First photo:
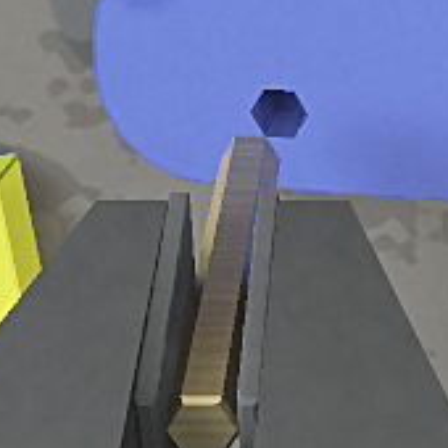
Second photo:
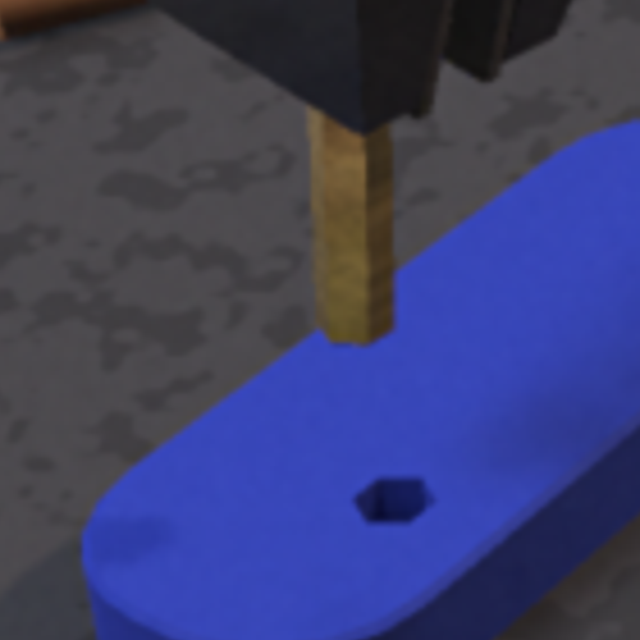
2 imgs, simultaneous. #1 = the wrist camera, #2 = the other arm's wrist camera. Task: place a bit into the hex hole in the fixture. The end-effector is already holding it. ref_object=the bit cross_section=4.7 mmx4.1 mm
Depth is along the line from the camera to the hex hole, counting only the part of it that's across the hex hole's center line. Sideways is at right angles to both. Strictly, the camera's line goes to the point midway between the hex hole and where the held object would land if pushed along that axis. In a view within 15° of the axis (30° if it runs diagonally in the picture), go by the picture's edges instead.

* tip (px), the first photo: (251, 157)
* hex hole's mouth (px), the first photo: (279, 113)
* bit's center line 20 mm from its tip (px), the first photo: (228, 285)
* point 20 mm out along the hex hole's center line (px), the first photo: (226, 222)
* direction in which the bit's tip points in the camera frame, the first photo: [-0.02, -0.29, 0.96]
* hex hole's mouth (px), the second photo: (394, 500)
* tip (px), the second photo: (355, 331)
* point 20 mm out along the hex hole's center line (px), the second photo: (358, 223)
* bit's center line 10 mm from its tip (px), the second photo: (351, 177)
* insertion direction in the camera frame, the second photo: [0.05, 0.80, 0.60]
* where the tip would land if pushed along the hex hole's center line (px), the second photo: (376, 491)
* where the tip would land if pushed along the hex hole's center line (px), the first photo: (280, 98)
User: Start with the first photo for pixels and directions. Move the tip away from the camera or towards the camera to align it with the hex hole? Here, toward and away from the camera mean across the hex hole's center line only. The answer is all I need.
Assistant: away
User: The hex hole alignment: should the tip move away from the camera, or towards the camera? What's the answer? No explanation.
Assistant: away
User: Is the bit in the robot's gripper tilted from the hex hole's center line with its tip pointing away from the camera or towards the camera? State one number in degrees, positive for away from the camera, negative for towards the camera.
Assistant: 3.6
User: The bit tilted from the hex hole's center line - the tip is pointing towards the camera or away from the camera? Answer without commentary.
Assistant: away
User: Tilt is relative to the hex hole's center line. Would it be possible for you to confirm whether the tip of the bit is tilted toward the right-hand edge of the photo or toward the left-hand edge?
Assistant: It is tilted toward the left-hand edge.
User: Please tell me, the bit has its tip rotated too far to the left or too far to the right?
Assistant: Too far to the left.
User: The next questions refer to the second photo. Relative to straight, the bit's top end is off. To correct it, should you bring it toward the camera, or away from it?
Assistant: toward
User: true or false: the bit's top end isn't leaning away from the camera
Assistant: false
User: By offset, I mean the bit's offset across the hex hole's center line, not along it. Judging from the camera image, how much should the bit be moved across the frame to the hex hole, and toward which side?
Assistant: 1.0 mm toward the right
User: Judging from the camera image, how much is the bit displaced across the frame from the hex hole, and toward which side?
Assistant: 1.0 mm toward the left
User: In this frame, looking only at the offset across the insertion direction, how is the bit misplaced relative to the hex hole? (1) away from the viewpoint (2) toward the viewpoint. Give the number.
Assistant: 1
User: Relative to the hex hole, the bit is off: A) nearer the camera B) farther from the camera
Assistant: B
